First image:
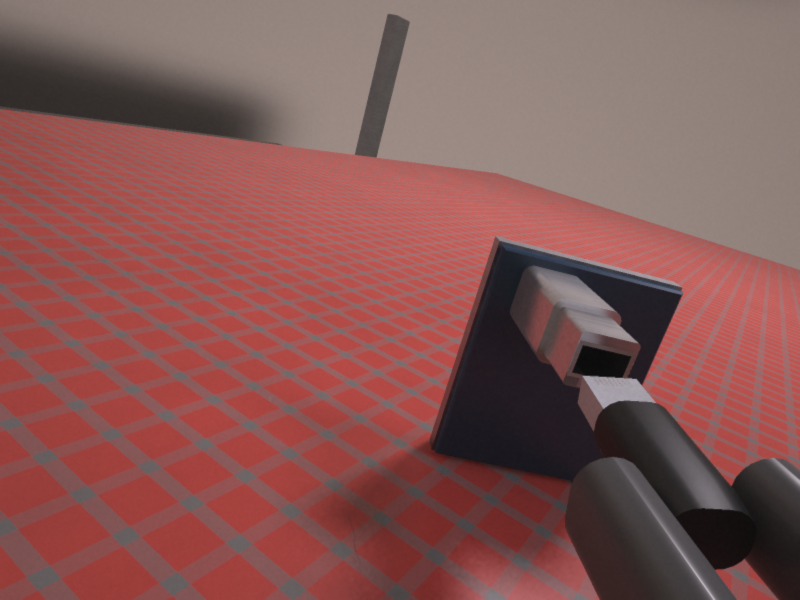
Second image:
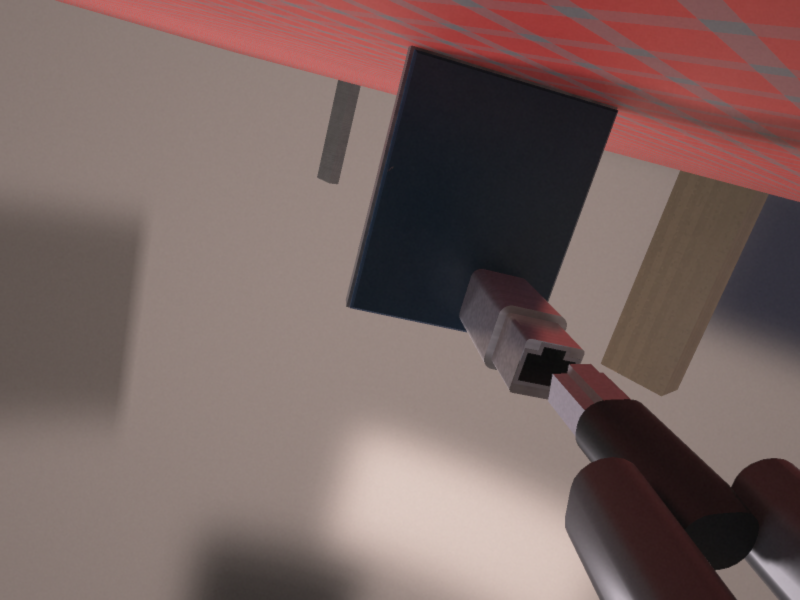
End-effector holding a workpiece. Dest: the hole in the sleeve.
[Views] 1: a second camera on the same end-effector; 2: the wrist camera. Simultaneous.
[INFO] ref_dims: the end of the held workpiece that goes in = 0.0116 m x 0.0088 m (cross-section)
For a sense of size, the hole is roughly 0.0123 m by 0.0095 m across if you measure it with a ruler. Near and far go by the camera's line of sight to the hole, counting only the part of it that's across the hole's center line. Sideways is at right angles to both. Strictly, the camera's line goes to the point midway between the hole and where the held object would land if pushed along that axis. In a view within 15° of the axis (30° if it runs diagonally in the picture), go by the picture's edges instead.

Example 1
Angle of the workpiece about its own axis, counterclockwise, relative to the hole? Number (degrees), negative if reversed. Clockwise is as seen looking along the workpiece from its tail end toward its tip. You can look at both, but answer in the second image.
12
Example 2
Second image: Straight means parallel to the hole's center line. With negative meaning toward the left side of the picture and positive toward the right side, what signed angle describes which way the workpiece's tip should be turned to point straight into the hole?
+2°
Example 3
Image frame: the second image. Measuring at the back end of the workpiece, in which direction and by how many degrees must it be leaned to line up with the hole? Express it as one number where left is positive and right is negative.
+2°
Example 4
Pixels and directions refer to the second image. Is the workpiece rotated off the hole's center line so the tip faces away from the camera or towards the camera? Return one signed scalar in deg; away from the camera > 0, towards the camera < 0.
-3
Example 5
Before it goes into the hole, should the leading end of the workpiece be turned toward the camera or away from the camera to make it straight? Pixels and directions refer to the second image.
away
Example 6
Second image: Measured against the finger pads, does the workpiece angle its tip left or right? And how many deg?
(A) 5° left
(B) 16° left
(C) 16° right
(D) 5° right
A
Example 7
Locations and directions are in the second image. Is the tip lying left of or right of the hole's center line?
right
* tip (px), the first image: (606, 390)
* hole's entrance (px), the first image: (601, 364)
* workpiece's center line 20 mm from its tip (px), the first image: (641, 441)
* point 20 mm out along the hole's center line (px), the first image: (638, 408)
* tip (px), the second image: (575, 386)
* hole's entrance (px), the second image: (546, 371)
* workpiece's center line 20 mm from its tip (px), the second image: (623, 439)
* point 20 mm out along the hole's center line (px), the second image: (581, 417)
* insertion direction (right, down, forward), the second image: [-0.11, -0.34, 0.93]
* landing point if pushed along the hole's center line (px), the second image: (558, 365)
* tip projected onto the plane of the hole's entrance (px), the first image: (590, 370)
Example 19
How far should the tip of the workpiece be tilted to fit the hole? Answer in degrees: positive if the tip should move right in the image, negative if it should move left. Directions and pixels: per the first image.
-2°
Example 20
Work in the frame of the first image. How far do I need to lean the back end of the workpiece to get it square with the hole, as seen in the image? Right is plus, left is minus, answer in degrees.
2°
